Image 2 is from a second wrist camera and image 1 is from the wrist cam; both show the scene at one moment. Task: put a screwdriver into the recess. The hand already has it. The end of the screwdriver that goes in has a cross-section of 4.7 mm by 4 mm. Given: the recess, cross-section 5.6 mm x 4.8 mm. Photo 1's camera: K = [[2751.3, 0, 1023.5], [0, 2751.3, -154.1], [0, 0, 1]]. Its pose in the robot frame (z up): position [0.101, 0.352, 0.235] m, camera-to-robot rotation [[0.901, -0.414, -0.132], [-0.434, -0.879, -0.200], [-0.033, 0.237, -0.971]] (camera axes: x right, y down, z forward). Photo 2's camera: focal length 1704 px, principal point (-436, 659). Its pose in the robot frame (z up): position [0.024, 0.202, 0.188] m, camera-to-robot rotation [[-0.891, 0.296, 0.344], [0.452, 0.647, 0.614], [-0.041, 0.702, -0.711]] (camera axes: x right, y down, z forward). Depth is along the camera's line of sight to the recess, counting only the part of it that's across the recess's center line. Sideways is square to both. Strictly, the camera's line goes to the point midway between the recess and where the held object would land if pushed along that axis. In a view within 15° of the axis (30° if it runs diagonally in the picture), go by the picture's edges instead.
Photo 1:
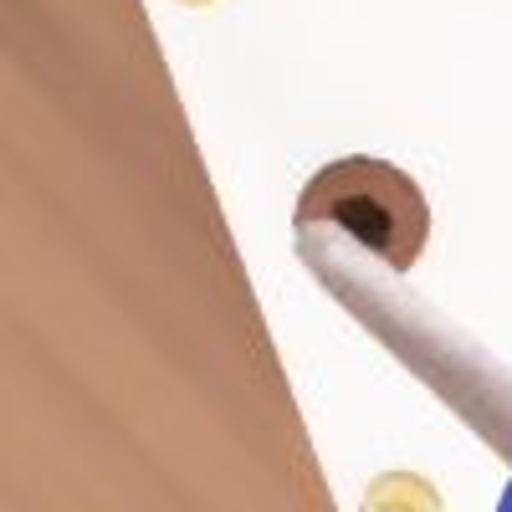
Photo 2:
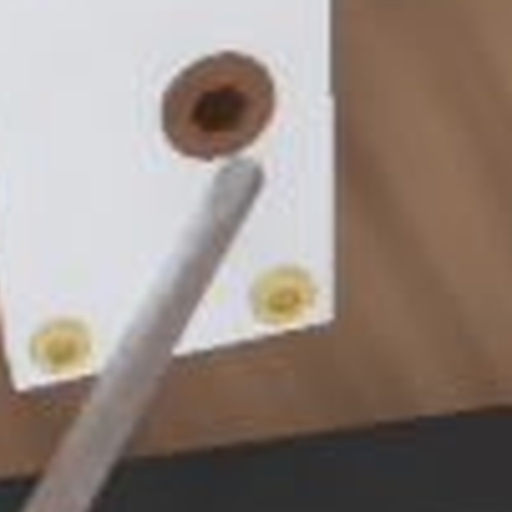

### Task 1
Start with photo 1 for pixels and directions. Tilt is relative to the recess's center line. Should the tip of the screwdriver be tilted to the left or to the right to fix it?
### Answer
The tip should be tilted to the right.
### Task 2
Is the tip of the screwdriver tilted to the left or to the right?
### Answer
The tip is tilted to the left.
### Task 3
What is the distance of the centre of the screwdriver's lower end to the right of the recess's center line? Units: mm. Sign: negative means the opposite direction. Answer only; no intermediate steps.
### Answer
-1
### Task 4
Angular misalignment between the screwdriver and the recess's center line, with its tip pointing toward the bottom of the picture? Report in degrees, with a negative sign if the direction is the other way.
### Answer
8
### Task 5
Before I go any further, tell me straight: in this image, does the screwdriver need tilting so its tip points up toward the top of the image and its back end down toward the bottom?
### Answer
Yes
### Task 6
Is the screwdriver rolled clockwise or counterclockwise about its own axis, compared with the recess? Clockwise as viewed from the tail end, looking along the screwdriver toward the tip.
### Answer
Clockwise
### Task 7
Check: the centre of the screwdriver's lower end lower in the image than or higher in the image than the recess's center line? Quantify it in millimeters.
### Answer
Higher, 2 mm
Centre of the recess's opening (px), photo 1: (358, 226)
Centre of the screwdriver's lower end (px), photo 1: (318, 245)
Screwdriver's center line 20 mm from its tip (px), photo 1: (378, 299)
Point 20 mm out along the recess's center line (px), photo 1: (287, 325)
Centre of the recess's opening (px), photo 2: (220, 112)
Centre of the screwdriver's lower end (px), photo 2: (243, 172)
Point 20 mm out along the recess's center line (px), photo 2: (269, 214)
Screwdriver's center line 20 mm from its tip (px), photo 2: (176, 294)
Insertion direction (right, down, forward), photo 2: [0.04, -0.70, 0.71]
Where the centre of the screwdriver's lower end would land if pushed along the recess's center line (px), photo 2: (222, 130)
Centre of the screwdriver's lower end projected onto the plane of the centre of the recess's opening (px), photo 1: (348, 205)
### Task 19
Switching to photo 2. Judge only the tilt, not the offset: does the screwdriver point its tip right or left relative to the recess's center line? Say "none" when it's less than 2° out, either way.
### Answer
Right
